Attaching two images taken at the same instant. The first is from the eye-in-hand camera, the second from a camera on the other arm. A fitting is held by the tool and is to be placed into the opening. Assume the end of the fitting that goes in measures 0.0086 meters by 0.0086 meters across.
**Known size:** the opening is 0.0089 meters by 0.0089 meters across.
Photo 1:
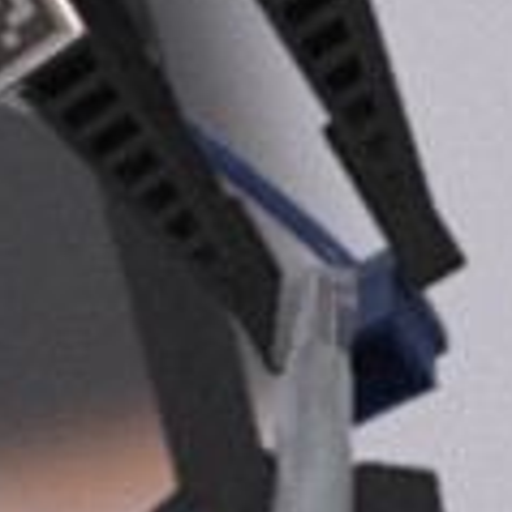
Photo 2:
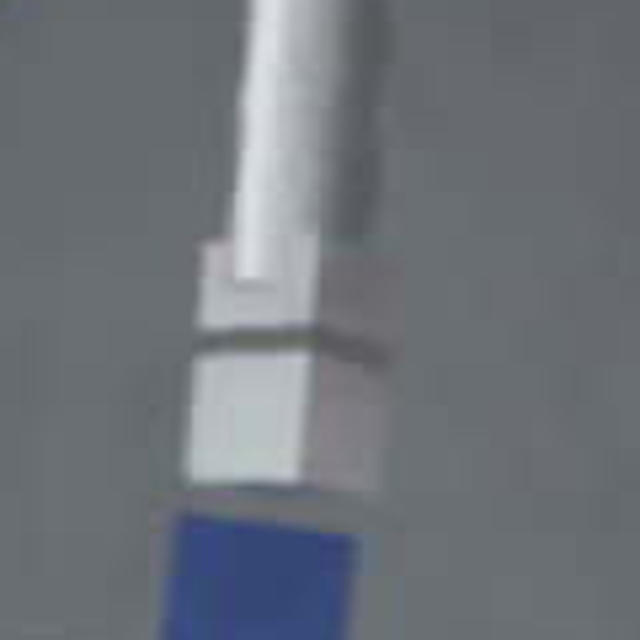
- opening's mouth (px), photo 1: (372, 372)
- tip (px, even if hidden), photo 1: (315, 297)
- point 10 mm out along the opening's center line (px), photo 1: (371, 404)
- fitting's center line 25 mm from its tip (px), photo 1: (312, 370)
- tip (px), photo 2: (283, 487)
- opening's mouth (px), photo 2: (268, 528)
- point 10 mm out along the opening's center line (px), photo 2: (287, 388)
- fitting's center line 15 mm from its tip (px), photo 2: (303, 249)
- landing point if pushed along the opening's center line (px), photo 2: (279, 520)
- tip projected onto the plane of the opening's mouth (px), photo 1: (316, 291)

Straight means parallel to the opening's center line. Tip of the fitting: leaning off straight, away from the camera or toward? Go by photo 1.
Away

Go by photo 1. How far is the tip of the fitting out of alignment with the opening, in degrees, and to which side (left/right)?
2 degrees, left

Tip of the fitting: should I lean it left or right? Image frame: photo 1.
Right.

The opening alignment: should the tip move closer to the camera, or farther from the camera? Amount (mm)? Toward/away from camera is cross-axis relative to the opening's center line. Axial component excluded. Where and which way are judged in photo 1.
10 mm farther

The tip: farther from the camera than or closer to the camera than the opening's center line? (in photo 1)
closer
